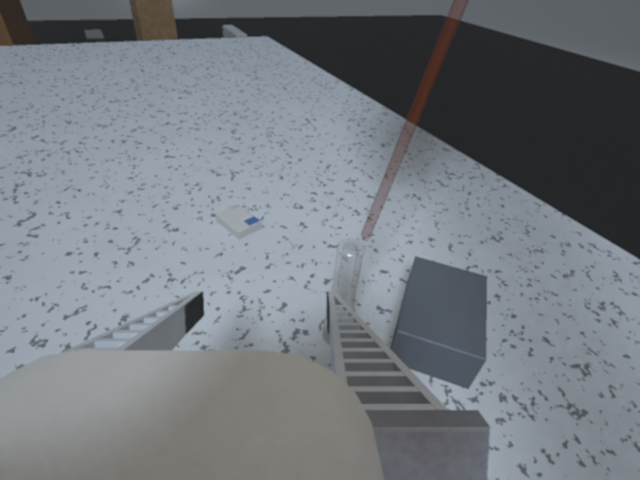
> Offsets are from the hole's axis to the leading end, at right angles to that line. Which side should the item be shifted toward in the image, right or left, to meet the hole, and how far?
Left, 6.4 mm
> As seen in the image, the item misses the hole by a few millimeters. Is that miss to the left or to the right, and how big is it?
To the right, 6.4 mm
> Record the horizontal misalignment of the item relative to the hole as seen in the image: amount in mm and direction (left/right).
6.4 mm right
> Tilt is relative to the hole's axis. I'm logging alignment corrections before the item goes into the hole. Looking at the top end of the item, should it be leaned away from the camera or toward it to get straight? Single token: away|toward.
toward
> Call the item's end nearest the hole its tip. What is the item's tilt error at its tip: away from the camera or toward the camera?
The tip is off by 8° toward the camera.
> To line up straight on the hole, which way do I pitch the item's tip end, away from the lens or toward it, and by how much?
Away from the lens, 8°
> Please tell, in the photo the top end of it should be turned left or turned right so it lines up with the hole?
left
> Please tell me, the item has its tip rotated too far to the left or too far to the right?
Too far to the left.
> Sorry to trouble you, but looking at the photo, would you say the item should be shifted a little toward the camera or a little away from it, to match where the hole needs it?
toward
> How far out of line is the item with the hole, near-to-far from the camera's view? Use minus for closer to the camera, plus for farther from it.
+9.5 mm
